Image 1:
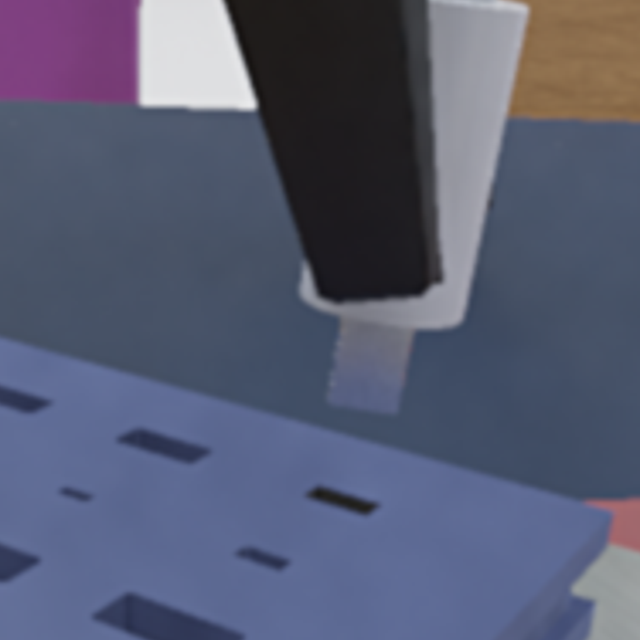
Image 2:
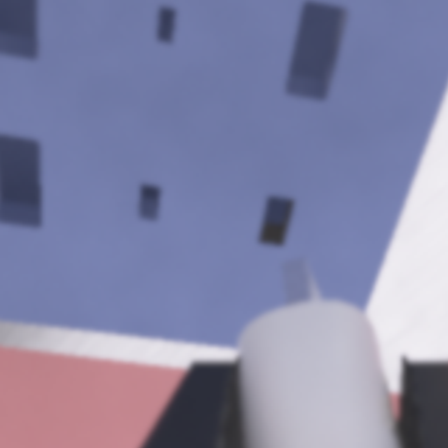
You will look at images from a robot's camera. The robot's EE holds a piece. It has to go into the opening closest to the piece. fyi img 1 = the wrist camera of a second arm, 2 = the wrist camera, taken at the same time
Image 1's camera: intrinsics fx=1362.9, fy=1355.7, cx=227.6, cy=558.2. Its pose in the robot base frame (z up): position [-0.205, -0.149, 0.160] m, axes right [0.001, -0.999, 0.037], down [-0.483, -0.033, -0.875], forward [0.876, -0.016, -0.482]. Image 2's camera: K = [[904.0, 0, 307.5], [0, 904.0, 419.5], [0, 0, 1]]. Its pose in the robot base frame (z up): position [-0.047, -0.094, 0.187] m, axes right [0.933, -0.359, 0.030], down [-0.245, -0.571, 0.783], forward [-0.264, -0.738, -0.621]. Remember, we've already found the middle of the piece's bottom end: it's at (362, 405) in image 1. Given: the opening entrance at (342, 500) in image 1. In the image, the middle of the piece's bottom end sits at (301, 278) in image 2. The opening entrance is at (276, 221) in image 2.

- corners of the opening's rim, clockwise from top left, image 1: (302, 496), (318, 485), (382, 504), (366, 516)
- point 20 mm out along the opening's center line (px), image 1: (357, 320)
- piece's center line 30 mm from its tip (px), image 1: (416, 108)
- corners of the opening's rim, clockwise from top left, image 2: (267, 195), (295, 199), (283, 247), (257, 243)
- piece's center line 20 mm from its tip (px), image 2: (317, 414)
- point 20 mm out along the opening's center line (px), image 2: (277, 336)
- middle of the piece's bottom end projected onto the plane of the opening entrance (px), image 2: (299, 224)
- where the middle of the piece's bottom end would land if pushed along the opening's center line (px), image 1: (354, 490)
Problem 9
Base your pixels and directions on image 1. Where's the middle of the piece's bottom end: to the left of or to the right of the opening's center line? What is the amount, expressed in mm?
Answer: right, 1 mm
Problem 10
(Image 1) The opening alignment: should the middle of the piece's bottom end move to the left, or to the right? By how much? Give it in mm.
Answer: left, 1 mm
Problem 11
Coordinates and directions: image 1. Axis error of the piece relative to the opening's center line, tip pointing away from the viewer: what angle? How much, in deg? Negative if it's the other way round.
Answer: -2.6
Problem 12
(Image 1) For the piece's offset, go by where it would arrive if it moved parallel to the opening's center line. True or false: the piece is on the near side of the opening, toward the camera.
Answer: False
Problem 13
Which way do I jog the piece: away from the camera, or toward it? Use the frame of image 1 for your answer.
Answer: toward
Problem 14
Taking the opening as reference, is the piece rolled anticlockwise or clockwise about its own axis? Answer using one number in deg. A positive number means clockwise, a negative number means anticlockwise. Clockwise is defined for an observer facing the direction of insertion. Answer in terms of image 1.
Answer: -27.4
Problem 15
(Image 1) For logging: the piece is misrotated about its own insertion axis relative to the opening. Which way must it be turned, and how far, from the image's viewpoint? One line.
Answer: clockwise 27.4 degrees
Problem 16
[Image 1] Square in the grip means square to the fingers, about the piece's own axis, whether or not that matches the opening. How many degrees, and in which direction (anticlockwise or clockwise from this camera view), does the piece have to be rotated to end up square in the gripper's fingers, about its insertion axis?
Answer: 14.4°, clockwise
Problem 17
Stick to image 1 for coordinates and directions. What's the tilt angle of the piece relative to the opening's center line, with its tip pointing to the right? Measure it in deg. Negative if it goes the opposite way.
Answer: -4.9
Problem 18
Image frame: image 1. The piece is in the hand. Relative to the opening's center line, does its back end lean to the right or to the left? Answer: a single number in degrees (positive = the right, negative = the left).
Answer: +4.9
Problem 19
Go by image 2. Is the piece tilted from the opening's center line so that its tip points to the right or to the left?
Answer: left
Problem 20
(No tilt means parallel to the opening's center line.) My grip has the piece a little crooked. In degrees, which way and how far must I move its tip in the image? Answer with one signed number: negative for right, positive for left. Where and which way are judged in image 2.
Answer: -3.8°
